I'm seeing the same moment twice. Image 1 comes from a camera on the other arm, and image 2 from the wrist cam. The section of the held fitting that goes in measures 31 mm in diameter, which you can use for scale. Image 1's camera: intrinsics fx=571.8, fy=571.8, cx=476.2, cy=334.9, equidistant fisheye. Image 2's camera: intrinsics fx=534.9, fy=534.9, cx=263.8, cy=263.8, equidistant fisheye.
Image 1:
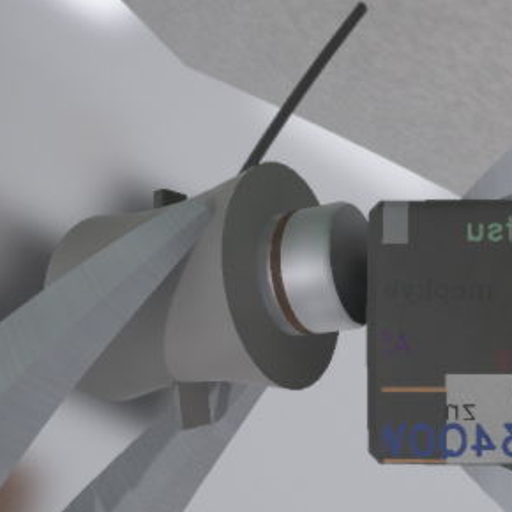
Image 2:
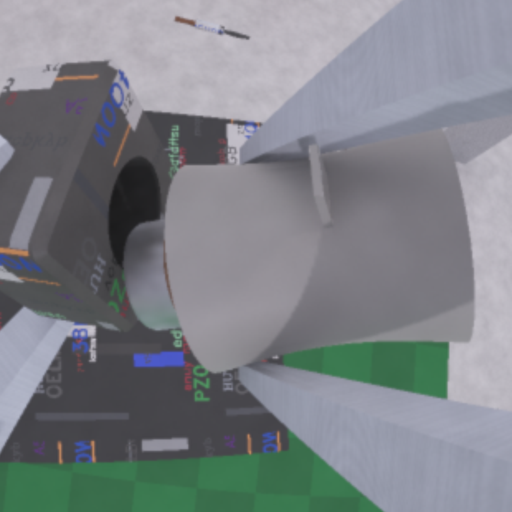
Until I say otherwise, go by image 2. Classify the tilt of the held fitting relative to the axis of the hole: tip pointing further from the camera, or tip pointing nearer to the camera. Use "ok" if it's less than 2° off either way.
ok
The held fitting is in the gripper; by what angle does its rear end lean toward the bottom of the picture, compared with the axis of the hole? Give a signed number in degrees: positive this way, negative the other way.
-14
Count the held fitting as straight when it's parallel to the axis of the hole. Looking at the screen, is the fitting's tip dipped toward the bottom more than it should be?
Yes
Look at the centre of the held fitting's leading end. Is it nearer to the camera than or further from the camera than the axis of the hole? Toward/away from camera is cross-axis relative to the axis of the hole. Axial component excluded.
Further
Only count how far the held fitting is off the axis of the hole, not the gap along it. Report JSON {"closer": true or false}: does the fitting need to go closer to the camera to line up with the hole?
{"closer": true}
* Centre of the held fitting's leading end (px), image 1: [357, 263]
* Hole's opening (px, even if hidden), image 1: [385, 303]
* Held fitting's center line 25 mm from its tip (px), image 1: [270, 278]
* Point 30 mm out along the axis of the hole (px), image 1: [277, 304]
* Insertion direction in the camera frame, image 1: [1.00, 0.00, 0.02]
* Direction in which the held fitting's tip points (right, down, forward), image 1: [0.97, -0.10, -0.21]
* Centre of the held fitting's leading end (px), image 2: [147, 277]
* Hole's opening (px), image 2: [137, 214]
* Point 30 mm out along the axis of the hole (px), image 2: [236, 223]
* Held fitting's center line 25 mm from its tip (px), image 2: [229, 264]
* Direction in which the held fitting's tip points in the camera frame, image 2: [-0.97, 0.14, 0.21]
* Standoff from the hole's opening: 0.0047 m
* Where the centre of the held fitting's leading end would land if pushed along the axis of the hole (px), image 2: [133, 275]
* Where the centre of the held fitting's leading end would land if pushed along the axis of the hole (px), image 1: [376, 263]
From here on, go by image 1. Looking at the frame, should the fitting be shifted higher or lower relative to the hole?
Lower
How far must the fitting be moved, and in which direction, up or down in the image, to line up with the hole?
10.0 mm down
